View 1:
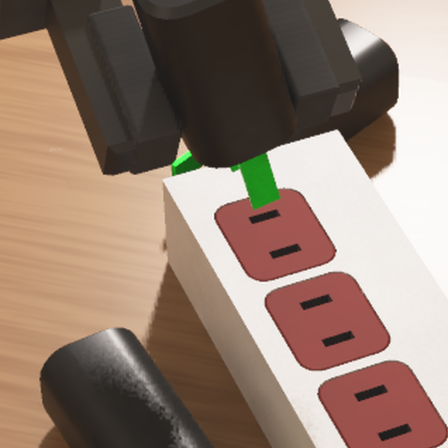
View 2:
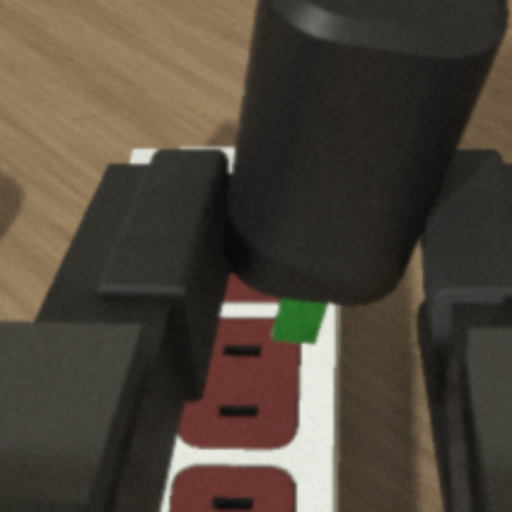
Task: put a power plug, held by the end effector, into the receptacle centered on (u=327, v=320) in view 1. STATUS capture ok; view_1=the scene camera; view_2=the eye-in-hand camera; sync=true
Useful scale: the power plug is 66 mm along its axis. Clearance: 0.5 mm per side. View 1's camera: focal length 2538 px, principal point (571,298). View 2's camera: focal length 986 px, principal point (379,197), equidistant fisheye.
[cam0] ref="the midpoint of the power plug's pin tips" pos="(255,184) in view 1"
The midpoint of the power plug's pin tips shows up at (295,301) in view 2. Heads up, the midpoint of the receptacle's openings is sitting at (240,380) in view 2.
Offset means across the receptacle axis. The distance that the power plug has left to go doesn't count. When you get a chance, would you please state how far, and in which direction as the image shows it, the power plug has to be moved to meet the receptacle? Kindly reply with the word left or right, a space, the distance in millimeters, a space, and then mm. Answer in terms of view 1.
right 15 mm
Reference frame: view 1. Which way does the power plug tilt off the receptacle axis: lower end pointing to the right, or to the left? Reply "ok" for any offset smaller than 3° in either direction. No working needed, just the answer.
right
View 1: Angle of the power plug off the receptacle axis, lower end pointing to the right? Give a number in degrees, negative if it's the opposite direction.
10.7
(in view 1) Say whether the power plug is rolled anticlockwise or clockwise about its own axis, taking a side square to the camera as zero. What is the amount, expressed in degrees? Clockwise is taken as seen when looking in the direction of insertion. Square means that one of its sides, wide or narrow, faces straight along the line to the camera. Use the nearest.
anticlockwise, 9.3°
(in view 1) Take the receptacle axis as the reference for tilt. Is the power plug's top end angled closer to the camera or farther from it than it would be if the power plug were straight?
It's angled closer to the camera.
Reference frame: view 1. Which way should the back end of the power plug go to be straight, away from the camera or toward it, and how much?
Away from the camera, 4.7 degrees.
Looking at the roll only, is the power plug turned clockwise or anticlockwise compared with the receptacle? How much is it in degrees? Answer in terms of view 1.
clockwise, 0.7°
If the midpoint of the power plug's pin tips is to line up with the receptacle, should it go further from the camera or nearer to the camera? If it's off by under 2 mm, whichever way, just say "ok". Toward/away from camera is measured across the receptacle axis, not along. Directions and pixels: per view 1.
ok
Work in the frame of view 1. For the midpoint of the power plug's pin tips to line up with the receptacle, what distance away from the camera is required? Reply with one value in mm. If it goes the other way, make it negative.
-2
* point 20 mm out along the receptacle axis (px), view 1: (327,258)
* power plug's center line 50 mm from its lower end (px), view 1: (203,21)
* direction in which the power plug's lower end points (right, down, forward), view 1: [0.11, 0.62, 0.77]
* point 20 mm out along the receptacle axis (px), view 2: (225,328)
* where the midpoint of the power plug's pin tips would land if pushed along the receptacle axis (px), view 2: (312,416)
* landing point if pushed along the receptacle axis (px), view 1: (259,316)
